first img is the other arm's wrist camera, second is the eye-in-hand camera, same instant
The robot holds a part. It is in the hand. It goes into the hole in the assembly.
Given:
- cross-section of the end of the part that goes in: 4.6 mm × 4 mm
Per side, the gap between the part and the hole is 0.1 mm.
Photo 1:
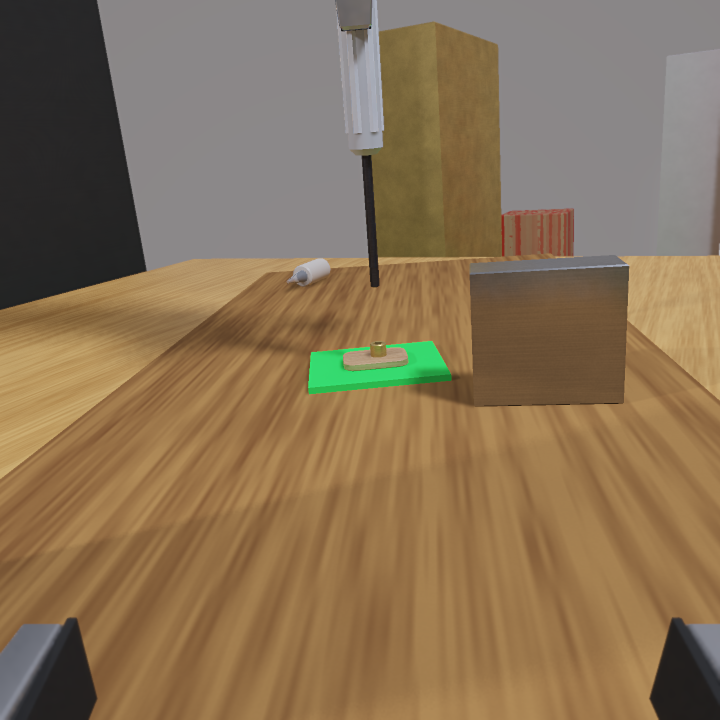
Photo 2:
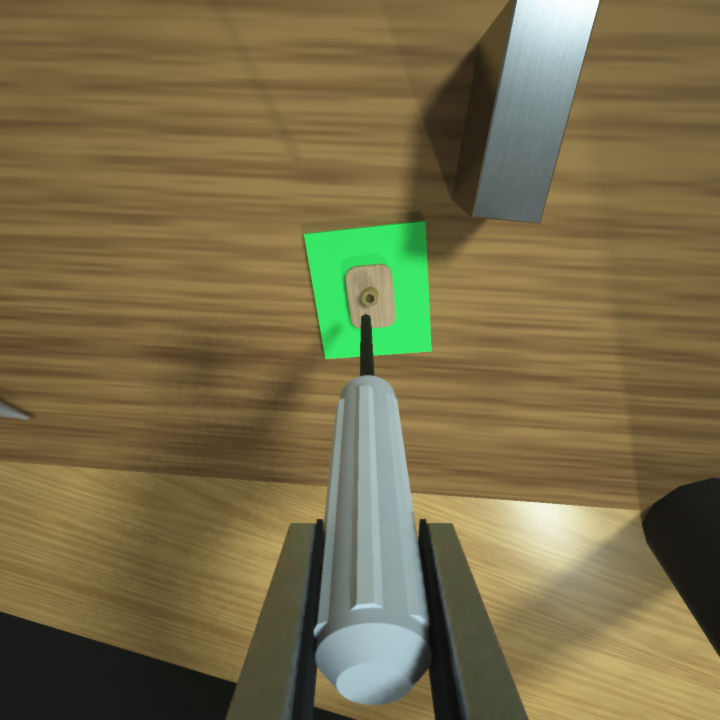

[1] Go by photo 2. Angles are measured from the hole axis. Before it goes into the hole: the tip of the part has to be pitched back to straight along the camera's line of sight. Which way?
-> Toward the lens

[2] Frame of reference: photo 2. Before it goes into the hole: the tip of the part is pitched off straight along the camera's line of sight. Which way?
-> Away from the lens

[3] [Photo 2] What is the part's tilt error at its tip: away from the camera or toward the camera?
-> The tip is off by 2° away from the camera.

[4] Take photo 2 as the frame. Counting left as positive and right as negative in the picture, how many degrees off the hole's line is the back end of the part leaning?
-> -4°

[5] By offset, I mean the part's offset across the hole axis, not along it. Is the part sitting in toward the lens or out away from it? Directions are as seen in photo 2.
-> in
